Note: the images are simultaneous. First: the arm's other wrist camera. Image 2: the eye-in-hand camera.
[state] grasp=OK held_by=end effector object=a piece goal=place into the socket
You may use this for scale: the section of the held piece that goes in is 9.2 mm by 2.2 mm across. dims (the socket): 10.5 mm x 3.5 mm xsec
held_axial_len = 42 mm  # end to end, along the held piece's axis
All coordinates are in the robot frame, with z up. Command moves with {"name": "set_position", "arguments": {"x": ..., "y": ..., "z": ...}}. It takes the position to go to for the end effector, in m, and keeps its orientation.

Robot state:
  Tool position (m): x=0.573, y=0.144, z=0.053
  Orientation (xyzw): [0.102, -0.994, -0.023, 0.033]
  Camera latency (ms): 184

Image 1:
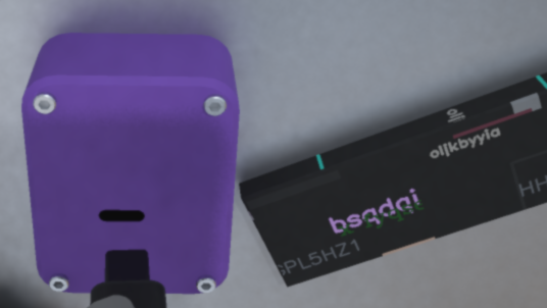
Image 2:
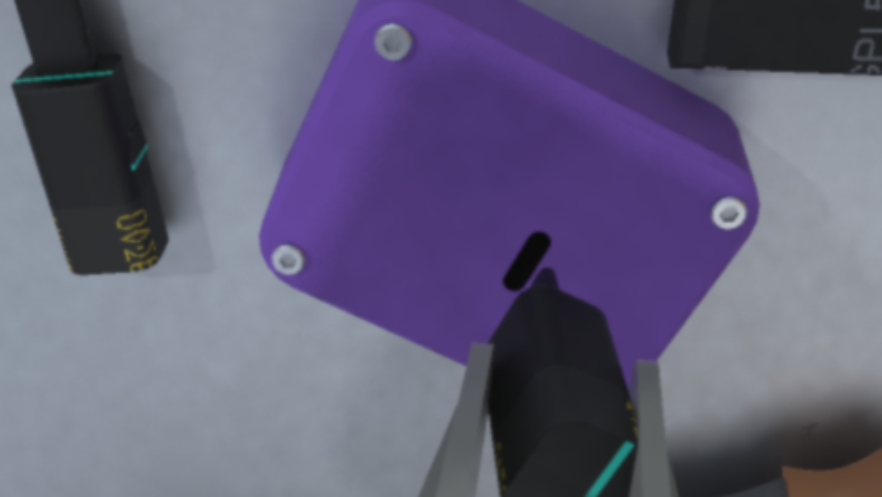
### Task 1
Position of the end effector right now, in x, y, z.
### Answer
x=0.573, y=0.144, z=0.053
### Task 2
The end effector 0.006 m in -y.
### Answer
{"name": "set_position", "arguments": {"x": 0.573, "y": 0.138, "z": 0.053}}
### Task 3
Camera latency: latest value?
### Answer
184 ms
